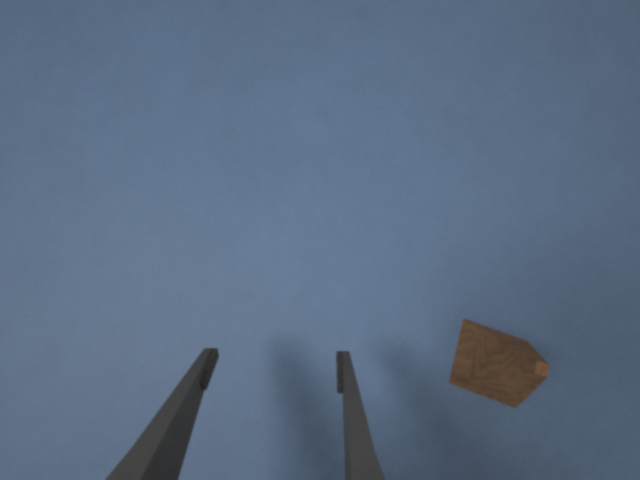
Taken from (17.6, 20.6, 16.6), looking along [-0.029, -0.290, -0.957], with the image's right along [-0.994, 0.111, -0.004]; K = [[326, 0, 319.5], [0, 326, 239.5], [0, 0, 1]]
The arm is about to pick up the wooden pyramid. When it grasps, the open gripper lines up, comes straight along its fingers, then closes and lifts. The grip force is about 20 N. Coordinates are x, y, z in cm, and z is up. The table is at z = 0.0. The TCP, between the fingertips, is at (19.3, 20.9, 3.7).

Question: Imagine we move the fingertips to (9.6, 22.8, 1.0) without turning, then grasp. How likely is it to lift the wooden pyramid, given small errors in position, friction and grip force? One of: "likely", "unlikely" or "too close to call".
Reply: likely

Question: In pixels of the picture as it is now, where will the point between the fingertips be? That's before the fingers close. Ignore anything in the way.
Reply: (504, 369)

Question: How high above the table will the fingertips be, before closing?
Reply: 1.0 cm

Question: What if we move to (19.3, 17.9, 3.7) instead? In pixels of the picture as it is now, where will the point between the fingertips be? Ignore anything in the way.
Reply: (271, 274)

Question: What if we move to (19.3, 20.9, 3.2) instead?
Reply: (279, 352)
